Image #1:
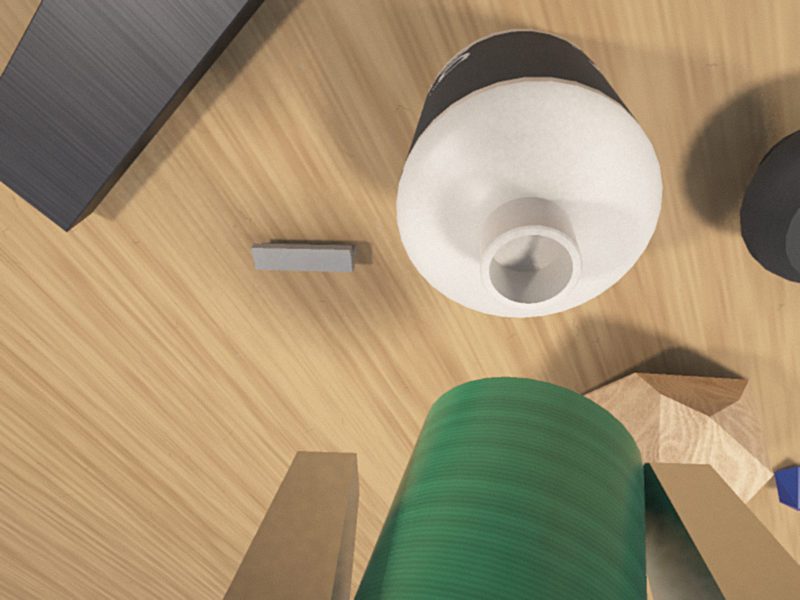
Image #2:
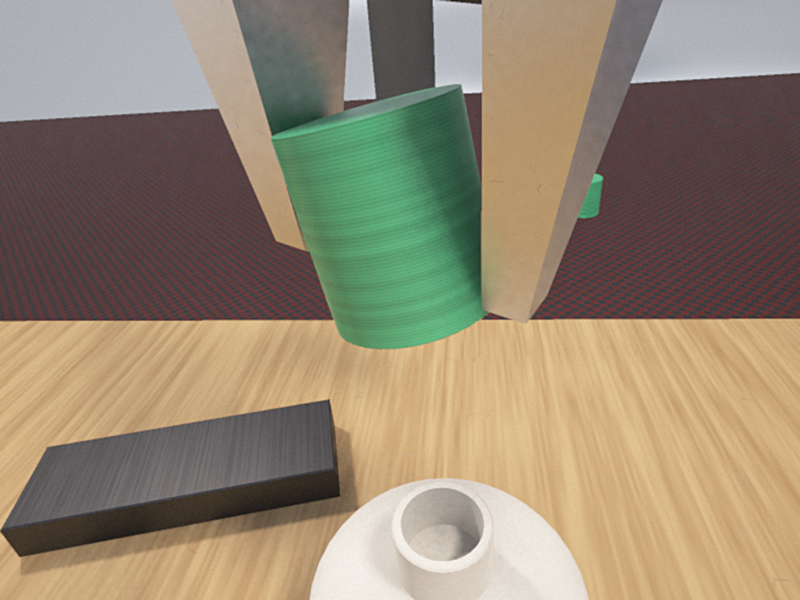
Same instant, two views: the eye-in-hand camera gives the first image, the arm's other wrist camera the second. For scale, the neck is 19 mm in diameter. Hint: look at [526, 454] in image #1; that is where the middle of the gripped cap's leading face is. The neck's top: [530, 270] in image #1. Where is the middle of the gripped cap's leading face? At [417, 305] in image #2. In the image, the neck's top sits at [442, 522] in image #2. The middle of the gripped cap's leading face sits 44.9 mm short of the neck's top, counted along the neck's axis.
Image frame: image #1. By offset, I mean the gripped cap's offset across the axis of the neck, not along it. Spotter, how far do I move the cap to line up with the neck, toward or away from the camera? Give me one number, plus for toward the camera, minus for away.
-4 mm
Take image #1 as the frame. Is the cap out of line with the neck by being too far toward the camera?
Yes
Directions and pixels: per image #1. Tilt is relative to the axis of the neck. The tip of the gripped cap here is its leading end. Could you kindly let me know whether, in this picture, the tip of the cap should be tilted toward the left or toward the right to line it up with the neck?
The tip should be tilted toward the left.
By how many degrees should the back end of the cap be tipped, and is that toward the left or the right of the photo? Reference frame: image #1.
11.6°, toward the right.
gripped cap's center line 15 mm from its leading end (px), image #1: [503, 577]
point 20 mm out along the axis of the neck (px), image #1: [539, 339]
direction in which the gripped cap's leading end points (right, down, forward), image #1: [0.33, -0.57, 0.76]
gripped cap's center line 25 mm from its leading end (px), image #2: [372, 137]
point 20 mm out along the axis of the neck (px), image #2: [437, 446]
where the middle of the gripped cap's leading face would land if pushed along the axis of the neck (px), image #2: [431, 501]
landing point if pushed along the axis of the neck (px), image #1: [510, 255]
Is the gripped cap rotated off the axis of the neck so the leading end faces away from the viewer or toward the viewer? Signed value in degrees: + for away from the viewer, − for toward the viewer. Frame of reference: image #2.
-6.2
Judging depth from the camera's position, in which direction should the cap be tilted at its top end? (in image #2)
Toward the camera's position
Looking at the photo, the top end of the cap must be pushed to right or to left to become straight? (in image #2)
right
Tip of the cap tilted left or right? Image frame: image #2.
Right
